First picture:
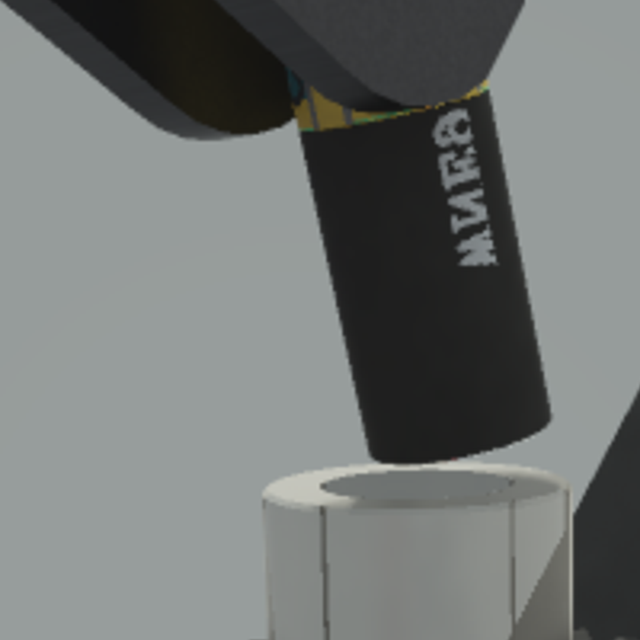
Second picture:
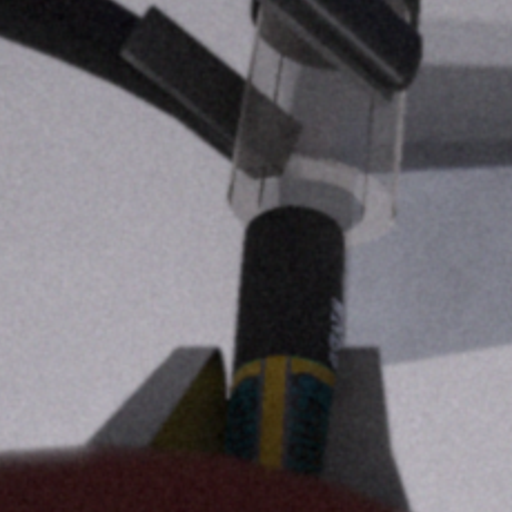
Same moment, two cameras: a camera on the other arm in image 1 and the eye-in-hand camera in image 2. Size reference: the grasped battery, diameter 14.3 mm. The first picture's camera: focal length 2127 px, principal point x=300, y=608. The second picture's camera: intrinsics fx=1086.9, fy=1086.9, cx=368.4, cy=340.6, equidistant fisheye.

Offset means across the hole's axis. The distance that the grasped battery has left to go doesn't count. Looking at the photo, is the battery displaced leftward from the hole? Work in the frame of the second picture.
Yes

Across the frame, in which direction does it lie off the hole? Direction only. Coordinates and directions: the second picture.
left

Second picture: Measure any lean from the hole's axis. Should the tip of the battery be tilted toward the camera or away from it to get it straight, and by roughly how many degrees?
Toward the camera, 11°

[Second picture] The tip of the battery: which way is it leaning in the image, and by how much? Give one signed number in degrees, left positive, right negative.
3°

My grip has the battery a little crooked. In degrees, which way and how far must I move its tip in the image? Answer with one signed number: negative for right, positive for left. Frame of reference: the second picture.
-3°

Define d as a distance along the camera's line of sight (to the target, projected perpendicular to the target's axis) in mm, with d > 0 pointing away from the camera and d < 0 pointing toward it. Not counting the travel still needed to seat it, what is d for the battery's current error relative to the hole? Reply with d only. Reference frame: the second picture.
3.0

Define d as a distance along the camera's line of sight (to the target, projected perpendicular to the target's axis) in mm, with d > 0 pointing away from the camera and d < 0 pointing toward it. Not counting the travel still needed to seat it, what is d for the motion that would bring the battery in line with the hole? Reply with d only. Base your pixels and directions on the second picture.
-3.0

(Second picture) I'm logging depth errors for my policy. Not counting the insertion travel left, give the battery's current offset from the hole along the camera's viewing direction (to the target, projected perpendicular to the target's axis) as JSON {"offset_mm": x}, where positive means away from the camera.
{"offset_mm": 3.0}
